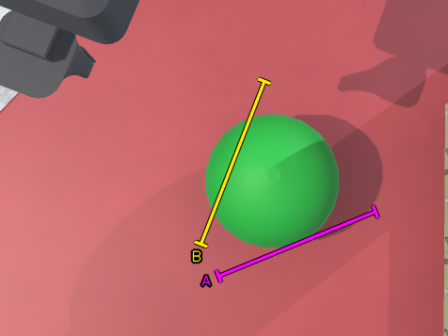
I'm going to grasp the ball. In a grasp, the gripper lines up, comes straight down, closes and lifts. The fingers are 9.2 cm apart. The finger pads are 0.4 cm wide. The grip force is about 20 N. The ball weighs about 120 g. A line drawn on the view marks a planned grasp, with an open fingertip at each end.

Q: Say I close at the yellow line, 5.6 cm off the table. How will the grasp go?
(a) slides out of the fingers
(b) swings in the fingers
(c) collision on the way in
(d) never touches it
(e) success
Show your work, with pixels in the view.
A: Open fingertips: [200, 244] and [264, 81]
Way in: clear.
The fingers overlap it by 1.0 cm from their tips.
They meet a corner or a slope.
That's too steep for friction to hold.
Answer: a
